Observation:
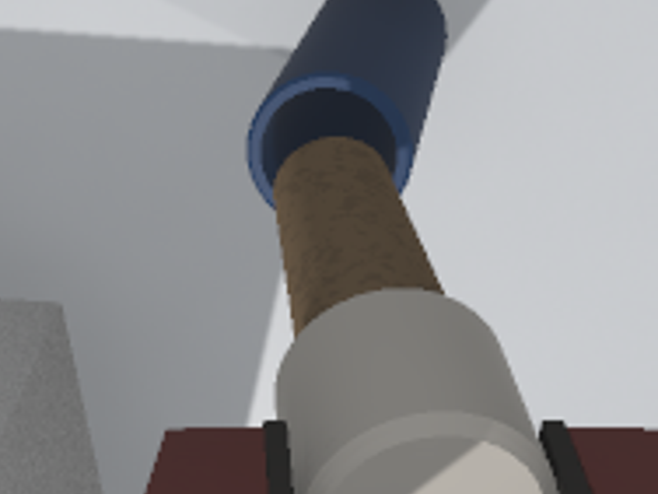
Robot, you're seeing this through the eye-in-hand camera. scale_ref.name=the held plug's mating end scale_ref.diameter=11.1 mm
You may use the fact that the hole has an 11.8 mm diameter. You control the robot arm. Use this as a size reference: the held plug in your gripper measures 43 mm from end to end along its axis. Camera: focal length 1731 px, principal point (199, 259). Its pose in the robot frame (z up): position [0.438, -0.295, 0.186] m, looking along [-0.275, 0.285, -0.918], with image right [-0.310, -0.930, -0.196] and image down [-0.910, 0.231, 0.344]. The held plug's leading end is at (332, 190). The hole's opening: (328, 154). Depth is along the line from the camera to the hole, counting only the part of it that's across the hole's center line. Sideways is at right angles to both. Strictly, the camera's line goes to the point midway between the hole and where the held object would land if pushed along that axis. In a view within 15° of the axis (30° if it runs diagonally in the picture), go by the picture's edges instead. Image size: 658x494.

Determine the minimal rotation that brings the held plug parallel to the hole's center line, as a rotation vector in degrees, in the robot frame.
[-11, 14, 0]
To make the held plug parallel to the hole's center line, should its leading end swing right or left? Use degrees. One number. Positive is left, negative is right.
-17.7
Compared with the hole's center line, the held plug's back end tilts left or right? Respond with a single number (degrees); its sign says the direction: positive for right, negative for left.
17.7
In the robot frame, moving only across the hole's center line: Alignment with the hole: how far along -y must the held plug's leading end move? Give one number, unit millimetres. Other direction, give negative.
-1
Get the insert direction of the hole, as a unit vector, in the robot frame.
[0.00, 0.00, -1.00]
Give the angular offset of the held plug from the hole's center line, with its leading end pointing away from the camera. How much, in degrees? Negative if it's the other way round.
-3.8
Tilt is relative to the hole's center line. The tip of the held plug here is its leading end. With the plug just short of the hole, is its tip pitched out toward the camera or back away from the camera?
Out toward the camera
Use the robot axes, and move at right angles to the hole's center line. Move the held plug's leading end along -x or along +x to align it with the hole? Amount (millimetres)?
0 mm
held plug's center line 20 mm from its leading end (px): (371, 323)
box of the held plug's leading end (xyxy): [273, 136, 390, 241]
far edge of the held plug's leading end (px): (310, 238)
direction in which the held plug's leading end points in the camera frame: [-0.07, -0.50, 0.86]
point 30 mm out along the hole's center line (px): (273, 279)
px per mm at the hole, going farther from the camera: 11.2
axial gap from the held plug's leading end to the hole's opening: 9 mm
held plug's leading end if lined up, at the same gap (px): (313, 188)
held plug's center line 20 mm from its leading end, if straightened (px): (295, 278)
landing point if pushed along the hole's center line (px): (346, 155)
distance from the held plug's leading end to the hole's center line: 2 mm
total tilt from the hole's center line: 18.1°
